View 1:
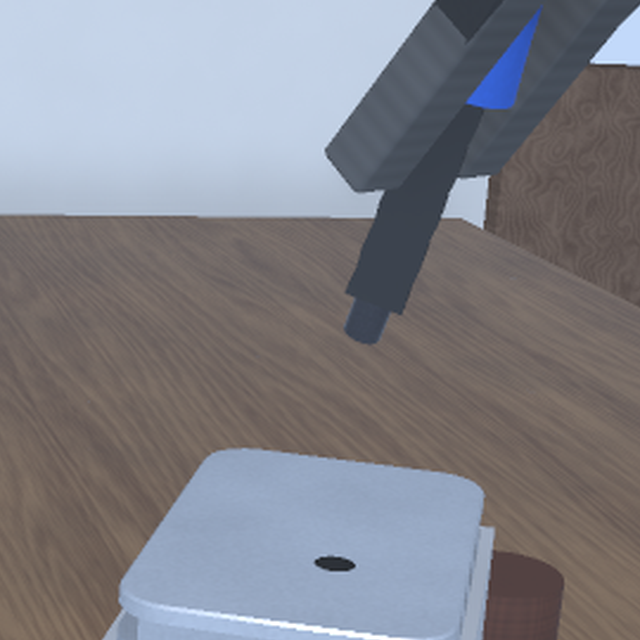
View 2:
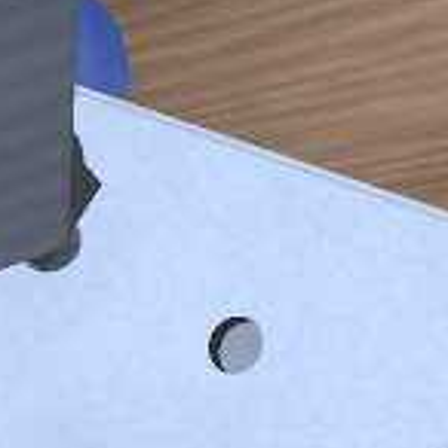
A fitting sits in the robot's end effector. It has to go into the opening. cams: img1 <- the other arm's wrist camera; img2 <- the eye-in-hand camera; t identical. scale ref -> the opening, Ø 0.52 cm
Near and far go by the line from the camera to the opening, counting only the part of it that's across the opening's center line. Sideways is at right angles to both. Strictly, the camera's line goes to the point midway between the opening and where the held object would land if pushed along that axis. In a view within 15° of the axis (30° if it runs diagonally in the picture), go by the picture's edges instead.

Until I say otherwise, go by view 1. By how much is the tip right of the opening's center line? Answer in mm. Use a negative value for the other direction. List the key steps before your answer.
Tip at (361, 334), opening at (334, 563)
Gap along the axis ≈ 29.7 mm
Pushed straight in, it lands at (340, 562)
Its miss has a component of 5.3 px right
Scale that way ≈ 7.96 px/mm
Offset = 5.3 / 7.96 = 0.7 mm
Final answer: 0.7

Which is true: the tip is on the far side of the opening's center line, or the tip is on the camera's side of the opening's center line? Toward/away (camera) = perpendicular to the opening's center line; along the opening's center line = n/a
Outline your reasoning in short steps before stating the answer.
View 1: tip at (361, 334), opening at (334, 563)
View 2: tip at (50, 244), opening at (235, 345)
Let g be the gap along the axis, d the offset away from view 1's camera, and s the offset to the right in view 1
s ≈ 0.7 mm
In view 1 it looks 27.9 mm out along the axis: 0.93 g + 0.36 d = 27.9
In view 2 it looks 15.0 mm out along the axis: 0.48 g + 0.87 d + 0.13 s = 15.0
Solving: g = 29.7 mm, d = 0.7 mm
Final answer: Far side

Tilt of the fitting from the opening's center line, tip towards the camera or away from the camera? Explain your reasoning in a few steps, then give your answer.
If it were straight, the fitting would be seen about 76° from end-on
It's seen about 66° from end-on
Its tail end leans 76 - 66 = 10° towards the camera, so its tip points away from the camera
Final answer: Away

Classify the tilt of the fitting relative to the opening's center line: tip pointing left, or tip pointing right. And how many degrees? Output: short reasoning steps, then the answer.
Tip at (361, 334)
20 mm back along its center line: (418, 189)
If it were straight, that would be at (376, 171)
The difference has a component of 43.5 px right
At about 8.54 px/mm, that's 43.5 / 8.54 = 5.1 mm
Its tail end leans asin(5.1 / 20) = 15° that way, so its tip points left
Final answer: Left, 15°
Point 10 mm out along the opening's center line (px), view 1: (341, 488)
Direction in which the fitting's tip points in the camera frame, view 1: [-0.30, 0.83, 0.46]
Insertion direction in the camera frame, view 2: [0.56, 0.26, 0.79]
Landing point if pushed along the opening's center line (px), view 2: (229, 335)
